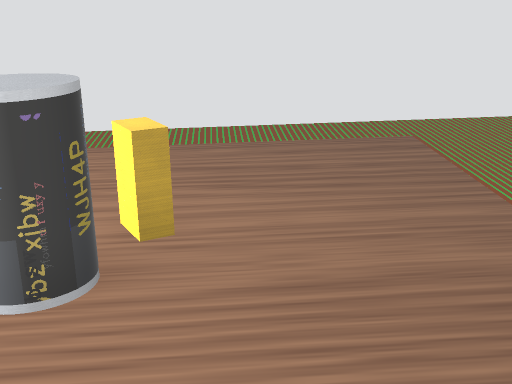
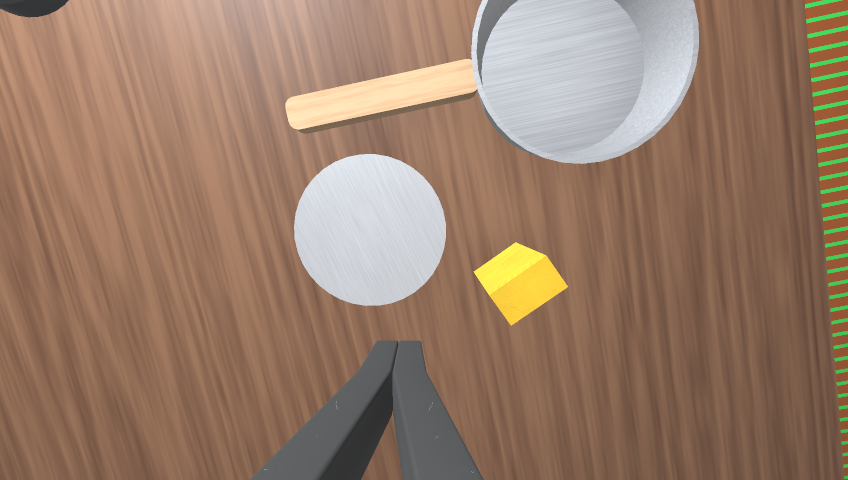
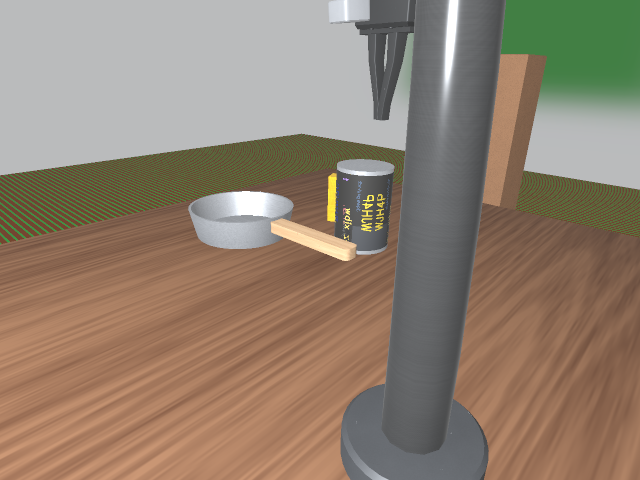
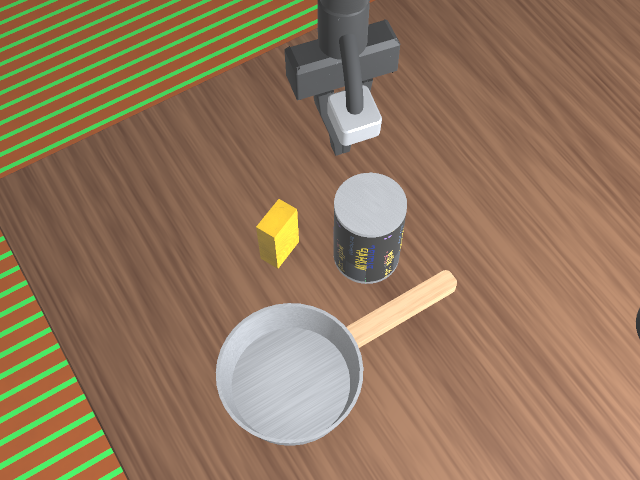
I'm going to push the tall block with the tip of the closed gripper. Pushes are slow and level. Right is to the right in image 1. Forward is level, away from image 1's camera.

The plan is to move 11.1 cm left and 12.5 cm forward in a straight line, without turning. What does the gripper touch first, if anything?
Nothing
